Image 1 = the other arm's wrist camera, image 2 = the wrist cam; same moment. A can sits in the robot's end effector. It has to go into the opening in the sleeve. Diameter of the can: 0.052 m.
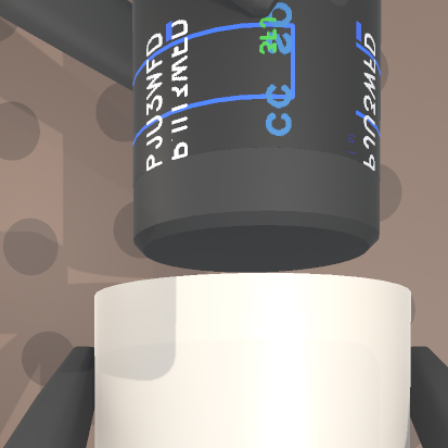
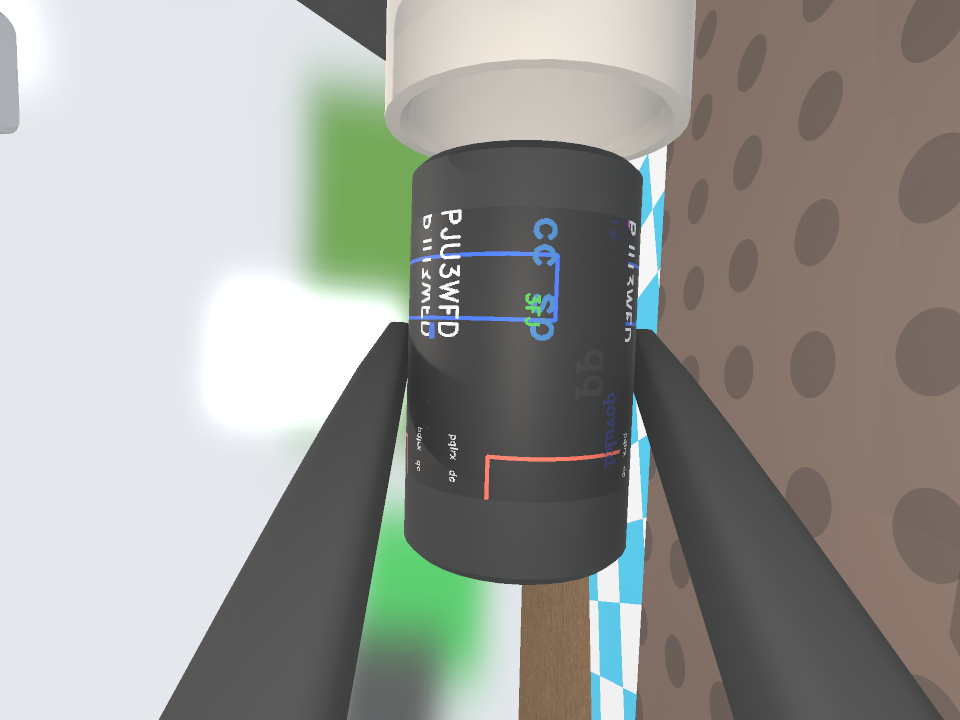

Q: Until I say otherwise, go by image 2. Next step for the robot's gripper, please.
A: It's lined up and straight, so push it straight in.
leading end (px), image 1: [254, 253]
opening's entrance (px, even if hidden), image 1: [249, 299]
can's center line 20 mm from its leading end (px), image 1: [254, 159]
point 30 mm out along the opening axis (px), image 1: [249, 161]
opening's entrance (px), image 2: [533, 131]
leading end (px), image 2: [526, 175]
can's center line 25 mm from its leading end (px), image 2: [522, 284]
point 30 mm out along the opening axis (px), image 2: [529, 263]
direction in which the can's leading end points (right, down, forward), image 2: [0.03, -1.00, -0.06]
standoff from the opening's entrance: 9.8 mm
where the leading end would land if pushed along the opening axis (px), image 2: [527, 132]
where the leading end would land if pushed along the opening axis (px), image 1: [254, 298]

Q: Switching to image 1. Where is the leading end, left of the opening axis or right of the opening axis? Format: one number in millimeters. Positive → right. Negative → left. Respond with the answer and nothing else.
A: 1.0

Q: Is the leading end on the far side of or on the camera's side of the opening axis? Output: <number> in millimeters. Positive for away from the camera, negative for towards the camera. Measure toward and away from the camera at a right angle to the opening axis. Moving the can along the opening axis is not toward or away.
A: -1.2

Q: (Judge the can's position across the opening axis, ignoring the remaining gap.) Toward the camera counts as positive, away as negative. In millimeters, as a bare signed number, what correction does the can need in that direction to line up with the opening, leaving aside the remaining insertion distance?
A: -1.2
